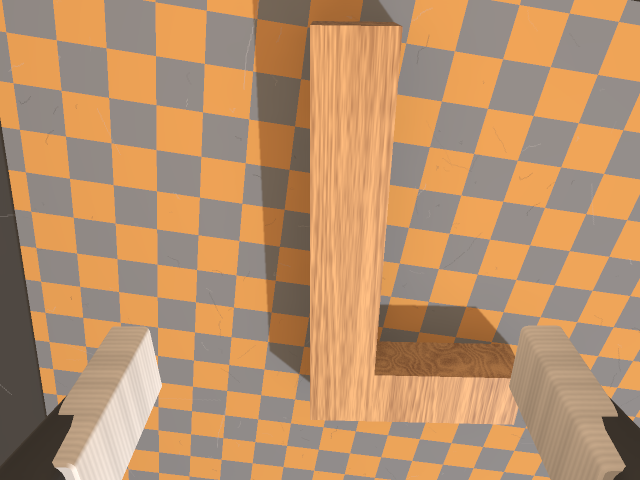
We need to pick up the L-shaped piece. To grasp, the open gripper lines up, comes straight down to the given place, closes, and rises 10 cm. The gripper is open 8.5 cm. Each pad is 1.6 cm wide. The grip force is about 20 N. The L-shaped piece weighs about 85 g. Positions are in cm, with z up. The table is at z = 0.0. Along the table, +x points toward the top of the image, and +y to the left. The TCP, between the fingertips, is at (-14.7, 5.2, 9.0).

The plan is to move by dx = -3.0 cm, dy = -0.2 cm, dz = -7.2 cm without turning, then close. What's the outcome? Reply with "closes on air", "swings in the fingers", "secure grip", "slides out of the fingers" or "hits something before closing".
secure grip

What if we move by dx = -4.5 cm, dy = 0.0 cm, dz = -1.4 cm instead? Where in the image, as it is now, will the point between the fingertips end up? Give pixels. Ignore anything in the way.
(331, 440)

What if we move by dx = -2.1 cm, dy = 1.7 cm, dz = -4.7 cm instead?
(283, 313)
